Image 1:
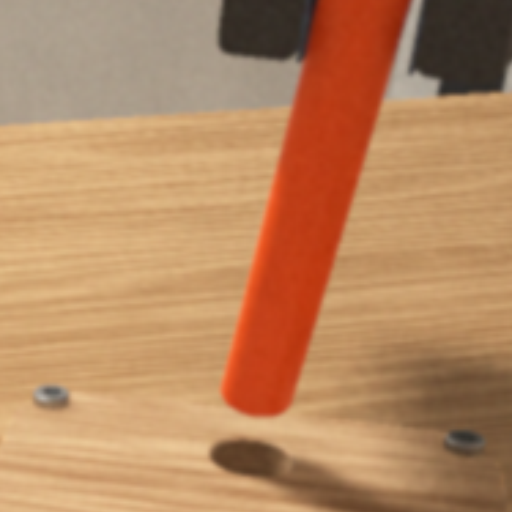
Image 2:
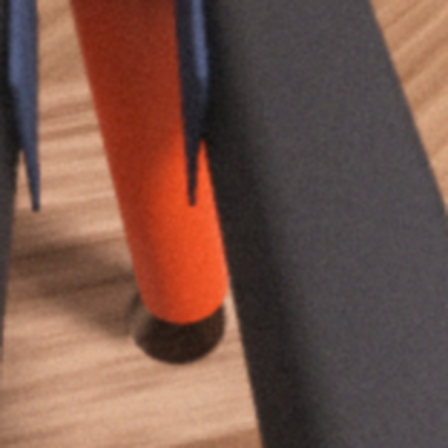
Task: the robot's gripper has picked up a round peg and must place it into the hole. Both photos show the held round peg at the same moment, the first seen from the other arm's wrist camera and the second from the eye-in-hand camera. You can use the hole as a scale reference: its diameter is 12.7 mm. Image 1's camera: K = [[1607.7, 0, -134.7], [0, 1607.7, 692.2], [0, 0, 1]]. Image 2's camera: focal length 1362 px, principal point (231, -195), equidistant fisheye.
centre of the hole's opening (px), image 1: (251, 456)
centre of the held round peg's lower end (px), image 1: (256, 393)
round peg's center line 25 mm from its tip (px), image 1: (295, 254)
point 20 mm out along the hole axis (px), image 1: (271, 335)
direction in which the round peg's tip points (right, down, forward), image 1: [-0.02, 0.62, 0.78]
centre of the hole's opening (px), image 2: (176, 318)
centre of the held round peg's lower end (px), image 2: (183, 286)
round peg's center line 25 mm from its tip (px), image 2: (158, 162)
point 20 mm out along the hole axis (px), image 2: (179, 264)
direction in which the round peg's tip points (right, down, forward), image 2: [0.09, 0.80, 0.59]
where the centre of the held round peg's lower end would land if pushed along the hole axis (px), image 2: (181, 313)
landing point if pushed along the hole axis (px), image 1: (246, 457)
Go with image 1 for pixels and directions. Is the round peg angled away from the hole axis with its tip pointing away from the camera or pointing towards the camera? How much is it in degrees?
15 degrees away
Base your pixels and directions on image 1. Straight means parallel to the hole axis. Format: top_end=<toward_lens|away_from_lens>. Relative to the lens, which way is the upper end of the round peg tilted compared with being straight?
top_end=toward_lens
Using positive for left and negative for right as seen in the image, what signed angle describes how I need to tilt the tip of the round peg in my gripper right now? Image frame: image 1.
-5°
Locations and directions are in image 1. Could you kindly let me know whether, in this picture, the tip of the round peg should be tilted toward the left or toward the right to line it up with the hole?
The tip should be tilted toward the right.
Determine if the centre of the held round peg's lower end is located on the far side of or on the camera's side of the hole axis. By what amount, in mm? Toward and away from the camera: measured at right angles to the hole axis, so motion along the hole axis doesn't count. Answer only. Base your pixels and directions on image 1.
0 mm
